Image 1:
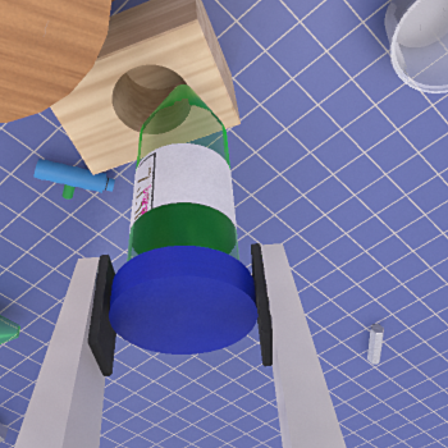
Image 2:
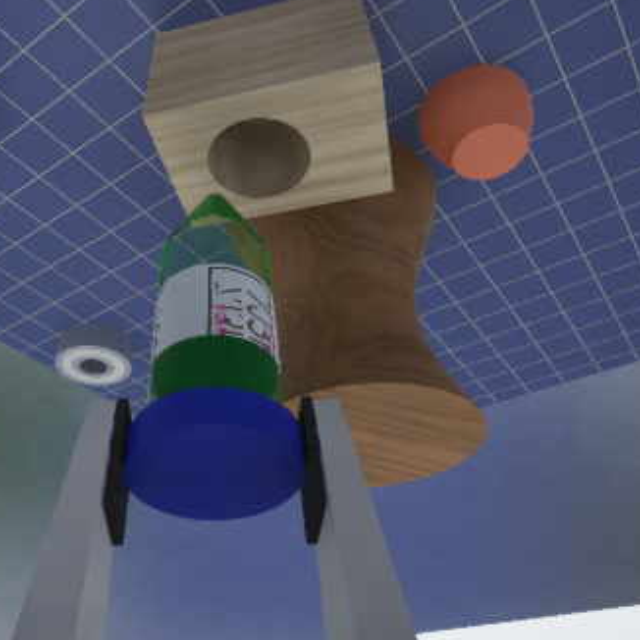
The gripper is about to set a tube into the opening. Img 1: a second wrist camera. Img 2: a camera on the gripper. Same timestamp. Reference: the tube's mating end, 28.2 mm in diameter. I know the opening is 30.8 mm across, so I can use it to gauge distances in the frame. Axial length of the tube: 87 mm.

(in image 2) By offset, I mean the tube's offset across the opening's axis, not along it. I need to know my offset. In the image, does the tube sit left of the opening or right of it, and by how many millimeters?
Left of it, 13 mm
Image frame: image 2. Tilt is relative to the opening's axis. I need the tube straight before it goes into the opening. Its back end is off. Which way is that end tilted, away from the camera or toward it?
Toward the camera.
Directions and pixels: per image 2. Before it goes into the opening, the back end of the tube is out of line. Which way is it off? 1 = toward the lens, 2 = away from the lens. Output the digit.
1
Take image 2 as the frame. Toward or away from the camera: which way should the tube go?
Toward the camera
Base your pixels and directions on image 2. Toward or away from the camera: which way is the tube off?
Away from the camera
